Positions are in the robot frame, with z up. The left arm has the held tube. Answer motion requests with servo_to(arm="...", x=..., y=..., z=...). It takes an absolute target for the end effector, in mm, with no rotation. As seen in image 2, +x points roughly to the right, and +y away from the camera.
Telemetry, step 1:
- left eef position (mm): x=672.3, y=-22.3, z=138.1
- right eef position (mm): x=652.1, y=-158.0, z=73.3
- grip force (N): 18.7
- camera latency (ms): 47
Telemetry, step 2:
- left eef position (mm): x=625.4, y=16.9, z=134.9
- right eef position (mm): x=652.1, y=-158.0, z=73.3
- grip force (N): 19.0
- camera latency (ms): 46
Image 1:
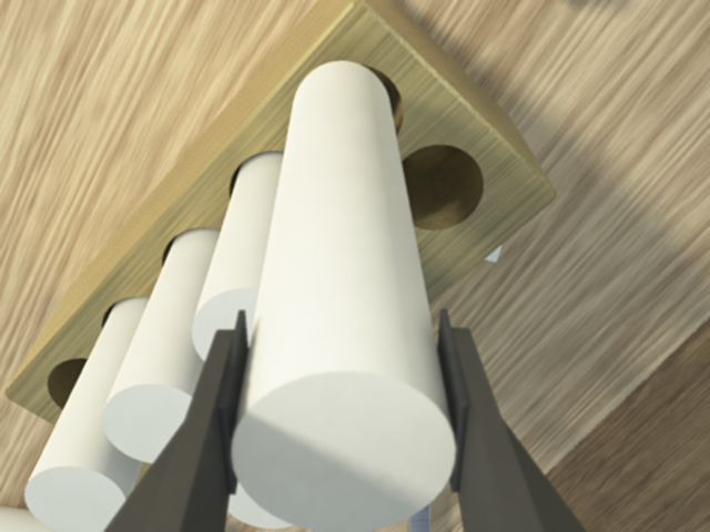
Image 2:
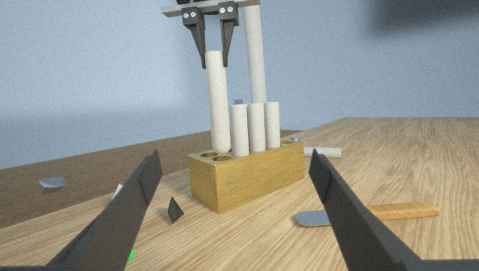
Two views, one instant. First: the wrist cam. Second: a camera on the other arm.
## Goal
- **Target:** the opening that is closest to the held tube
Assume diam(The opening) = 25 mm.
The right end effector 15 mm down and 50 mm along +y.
servo_to(arm="right", x=652.1, y=-108.0, z=58.3)
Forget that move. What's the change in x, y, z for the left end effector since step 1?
x=-46.9, y=39.2, z=-3.2
